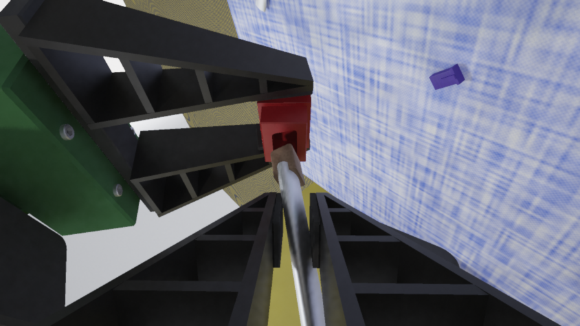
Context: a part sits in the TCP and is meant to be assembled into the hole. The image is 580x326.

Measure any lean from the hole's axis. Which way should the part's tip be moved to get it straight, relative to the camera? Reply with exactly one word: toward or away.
away

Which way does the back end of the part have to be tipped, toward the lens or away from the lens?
Toward the lens

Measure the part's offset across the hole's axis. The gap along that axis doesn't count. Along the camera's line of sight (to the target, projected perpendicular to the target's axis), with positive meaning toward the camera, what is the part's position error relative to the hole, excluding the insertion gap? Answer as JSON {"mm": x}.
{"mm": -5}

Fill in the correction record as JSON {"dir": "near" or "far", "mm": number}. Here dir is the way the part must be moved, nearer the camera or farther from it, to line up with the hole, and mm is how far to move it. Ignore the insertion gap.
{"dir": "near", "mm": 5}

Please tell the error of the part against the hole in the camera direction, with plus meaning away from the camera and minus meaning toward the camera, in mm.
+5 mm

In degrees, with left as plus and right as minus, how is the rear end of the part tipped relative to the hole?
-10°

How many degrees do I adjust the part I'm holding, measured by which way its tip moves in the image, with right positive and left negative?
10°

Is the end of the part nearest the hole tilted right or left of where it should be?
left

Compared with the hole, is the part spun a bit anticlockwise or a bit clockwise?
anticlockwise
